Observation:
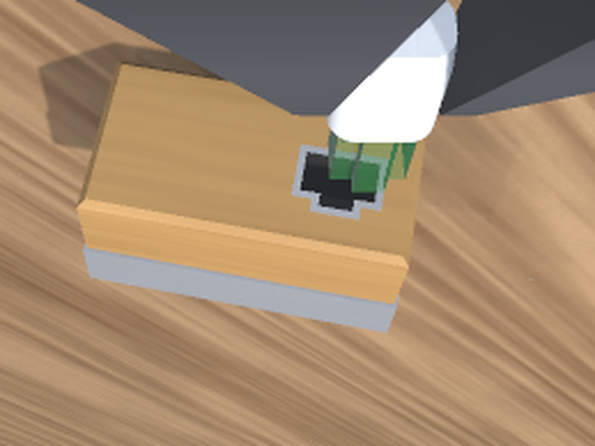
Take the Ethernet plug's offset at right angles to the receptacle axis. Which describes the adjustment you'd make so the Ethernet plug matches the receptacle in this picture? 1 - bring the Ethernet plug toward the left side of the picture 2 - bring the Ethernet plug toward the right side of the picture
1
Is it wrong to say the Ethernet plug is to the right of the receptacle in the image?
No
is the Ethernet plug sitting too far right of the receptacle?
yes
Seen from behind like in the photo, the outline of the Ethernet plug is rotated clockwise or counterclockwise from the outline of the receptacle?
counterclockwise
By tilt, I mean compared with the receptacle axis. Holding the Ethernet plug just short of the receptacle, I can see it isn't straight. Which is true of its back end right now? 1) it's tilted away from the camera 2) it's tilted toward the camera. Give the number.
1
